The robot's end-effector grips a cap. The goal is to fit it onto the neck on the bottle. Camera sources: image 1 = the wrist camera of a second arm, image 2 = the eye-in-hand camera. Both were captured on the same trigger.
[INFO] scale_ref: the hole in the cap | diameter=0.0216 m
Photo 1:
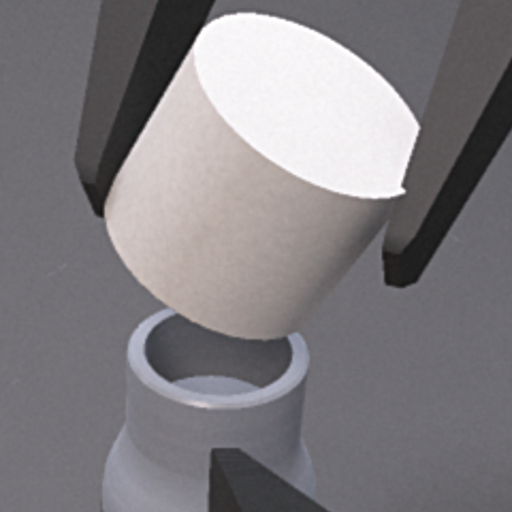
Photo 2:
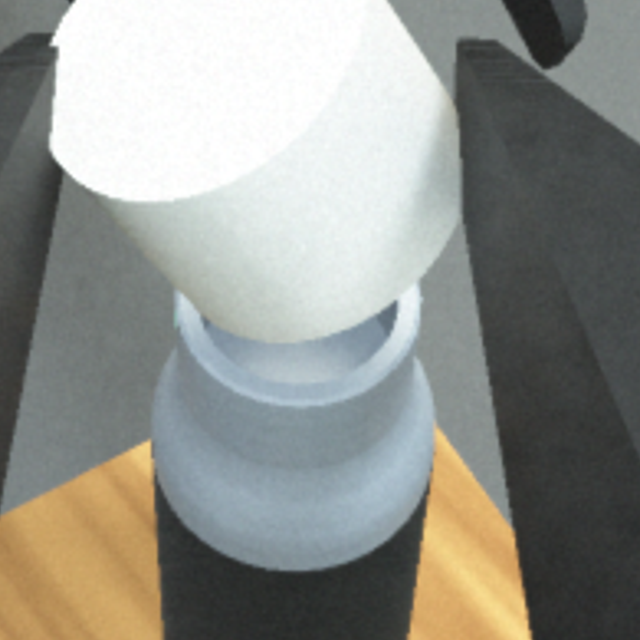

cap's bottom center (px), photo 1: (213, 249)
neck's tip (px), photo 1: (218, 349)
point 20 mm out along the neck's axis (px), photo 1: (228, 195)
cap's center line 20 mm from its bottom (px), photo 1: (307, 110)
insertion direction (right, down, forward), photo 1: [0.02, 0.77, 0.63]
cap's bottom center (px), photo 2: (316, 195)
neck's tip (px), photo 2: (298, 295)
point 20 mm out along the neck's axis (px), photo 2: (304, 149)
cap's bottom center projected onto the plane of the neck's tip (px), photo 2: (312, 290)
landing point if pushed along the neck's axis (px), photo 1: (206, 349)
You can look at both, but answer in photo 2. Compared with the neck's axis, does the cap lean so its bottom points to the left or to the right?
right
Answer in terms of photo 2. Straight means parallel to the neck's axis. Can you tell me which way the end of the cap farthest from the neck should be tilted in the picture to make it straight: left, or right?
Right
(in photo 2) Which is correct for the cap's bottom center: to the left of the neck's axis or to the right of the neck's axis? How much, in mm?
right, 1.1 mm
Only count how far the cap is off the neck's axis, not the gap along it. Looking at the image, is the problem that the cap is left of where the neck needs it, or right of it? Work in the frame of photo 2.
It's right of it.
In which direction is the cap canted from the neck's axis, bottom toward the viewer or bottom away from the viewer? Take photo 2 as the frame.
away
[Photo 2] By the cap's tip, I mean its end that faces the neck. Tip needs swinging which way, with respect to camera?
Toward the camera.
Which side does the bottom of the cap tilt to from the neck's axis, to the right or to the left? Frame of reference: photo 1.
left
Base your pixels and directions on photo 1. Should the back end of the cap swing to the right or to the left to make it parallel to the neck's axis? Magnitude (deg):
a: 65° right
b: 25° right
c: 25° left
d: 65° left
c
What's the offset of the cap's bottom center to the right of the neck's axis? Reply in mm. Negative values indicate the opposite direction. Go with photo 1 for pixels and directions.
-1.3
